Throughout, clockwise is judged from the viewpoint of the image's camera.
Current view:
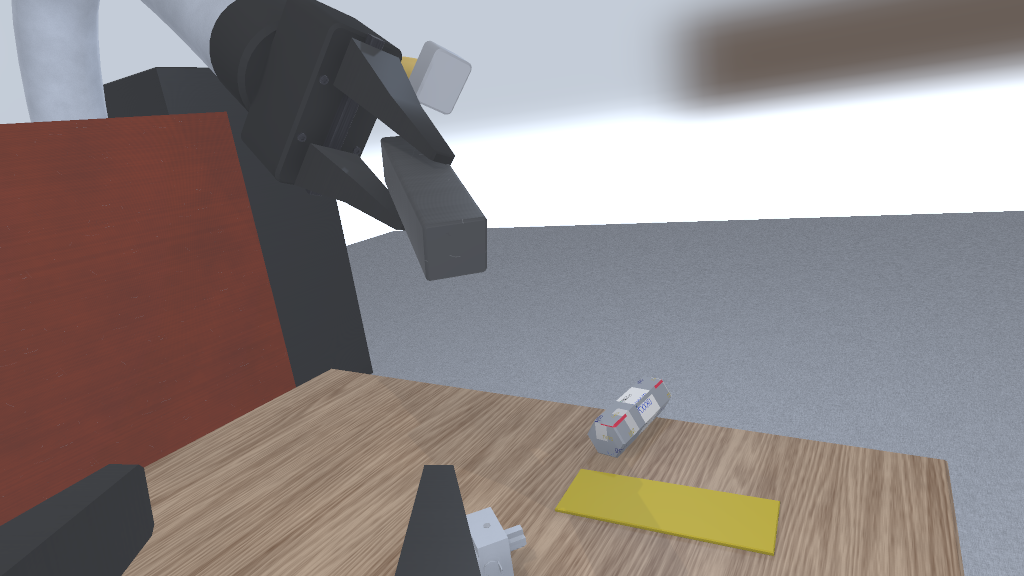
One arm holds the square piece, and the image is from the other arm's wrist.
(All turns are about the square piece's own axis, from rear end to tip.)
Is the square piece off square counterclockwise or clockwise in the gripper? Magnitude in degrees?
29 degrees counterclockwise

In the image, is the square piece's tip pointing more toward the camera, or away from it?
toward
